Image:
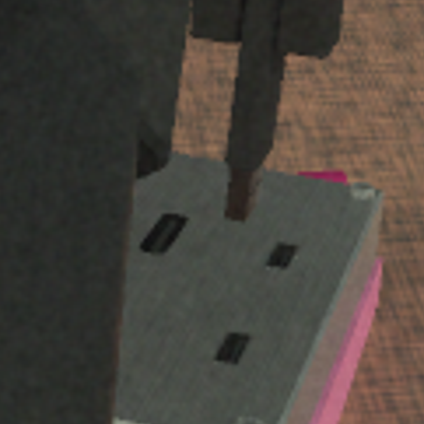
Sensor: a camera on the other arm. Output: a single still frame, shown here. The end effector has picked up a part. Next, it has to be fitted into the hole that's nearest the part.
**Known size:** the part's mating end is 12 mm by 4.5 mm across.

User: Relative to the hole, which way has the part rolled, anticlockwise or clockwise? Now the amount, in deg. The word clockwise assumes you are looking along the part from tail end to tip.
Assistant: Can't tell exactly from this view: probably between 11° clockwise and 18° anticlockwise. I'd look again from closer, or from another side.
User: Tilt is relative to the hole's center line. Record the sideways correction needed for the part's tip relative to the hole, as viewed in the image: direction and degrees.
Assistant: Right, 2°
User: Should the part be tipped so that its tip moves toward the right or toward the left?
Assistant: Its tip should move toward the right.
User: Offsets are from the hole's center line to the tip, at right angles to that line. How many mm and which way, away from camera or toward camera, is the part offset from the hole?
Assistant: 3 mm toward the camera.
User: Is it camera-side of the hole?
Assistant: Yes.
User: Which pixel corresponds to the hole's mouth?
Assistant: (232, 347)
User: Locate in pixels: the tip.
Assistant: (241, 209)
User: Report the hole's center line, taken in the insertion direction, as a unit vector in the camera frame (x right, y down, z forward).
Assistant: [-0.12, 0.86, 0.50]
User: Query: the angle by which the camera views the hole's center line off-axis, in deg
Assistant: 58°
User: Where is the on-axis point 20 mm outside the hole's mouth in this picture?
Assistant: (239, 267)
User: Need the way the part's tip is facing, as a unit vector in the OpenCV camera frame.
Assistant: [-0.16, 0.86, 0.48]
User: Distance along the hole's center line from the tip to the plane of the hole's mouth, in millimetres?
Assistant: 35 mm
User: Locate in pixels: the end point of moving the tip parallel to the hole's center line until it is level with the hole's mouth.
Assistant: (229, 355)
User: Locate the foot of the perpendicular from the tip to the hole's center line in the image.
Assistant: (244, 202)
